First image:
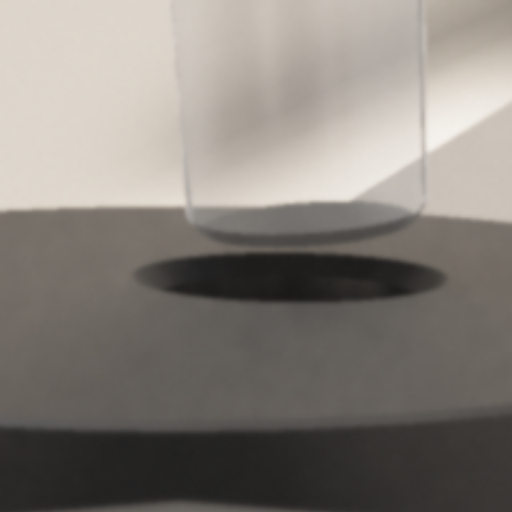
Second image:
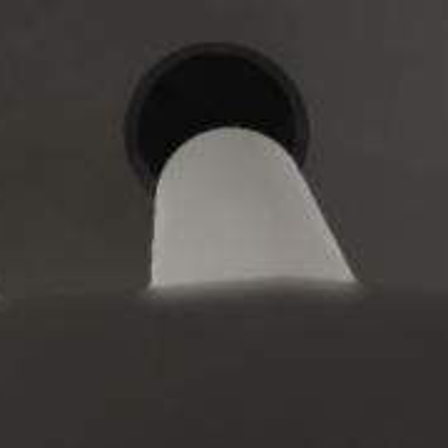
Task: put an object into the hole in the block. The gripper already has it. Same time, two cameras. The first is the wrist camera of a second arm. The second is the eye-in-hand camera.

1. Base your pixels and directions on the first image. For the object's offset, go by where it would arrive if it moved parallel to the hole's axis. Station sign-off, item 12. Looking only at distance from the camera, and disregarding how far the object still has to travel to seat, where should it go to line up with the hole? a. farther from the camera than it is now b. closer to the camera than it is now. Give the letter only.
b
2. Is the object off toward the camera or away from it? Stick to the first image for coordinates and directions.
away
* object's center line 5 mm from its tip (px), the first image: (303, 141)
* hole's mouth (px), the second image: (216, 134)
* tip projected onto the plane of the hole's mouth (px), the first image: (306, 258)
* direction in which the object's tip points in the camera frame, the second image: [-0.06, -0.20, 0.98]
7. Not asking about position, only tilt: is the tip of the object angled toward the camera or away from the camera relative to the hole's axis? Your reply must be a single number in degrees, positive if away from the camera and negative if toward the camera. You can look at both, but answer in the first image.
+4.7
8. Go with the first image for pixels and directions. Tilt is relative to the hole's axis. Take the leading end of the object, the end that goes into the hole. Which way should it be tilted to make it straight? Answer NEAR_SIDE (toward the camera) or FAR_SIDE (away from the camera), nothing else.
NEAR_SIDE
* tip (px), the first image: (307, 222)
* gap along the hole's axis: 2.2 mm
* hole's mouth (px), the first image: (289, 274)
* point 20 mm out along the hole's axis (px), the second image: (213, 182)
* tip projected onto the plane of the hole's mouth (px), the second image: (230, 195)
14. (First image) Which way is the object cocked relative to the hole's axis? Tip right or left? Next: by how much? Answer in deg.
4.1° right
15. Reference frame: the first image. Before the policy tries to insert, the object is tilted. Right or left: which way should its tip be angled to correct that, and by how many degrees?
Left, 4.1 degrees
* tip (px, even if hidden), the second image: (230, 201)
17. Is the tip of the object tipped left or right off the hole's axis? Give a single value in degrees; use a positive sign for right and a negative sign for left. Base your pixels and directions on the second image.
-2.2
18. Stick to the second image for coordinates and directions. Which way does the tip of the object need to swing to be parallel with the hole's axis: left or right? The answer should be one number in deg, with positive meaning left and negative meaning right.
-2.2
